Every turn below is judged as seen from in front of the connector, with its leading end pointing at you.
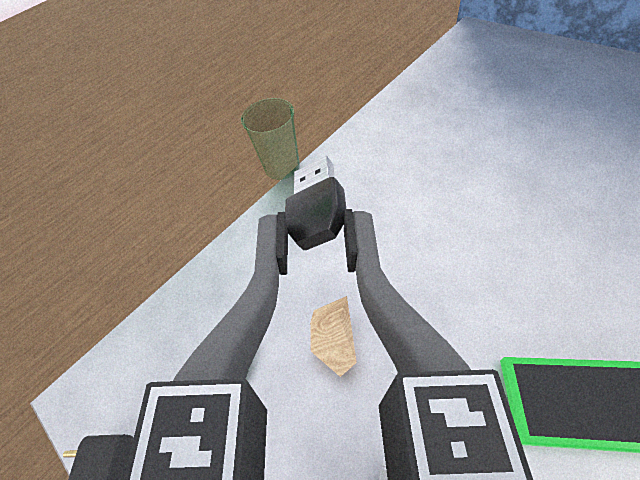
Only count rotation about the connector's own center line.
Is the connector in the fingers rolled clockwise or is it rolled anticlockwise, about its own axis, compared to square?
clockwise
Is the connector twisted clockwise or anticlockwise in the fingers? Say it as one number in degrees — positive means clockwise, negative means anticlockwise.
31
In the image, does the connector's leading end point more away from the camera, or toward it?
away
